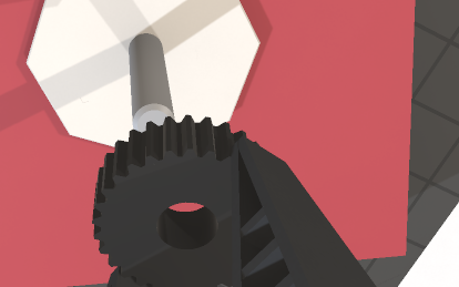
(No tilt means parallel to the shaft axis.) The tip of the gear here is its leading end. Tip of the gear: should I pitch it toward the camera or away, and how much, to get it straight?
Away, 8.4°
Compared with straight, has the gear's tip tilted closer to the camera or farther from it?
Closer to the camera.
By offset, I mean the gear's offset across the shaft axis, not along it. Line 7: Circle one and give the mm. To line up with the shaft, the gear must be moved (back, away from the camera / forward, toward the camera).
Back, away from the camera, 2.0 mm
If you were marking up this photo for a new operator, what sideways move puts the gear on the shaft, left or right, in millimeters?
Left, 5.4 mm
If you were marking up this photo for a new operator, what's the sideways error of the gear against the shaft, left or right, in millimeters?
Right, 5.4 mm
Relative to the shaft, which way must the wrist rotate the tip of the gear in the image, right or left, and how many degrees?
Left, 4.0 degrees
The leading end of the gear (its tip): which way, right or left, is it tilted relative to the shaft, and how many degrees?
Right, 4.0°
